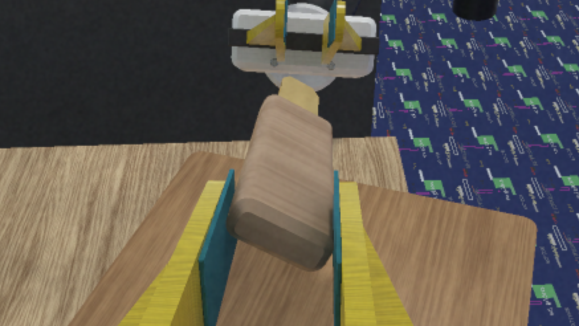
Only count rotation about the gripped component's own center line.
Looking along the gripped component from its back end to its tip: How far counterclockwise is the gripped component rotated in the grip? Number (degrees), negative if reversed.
-28
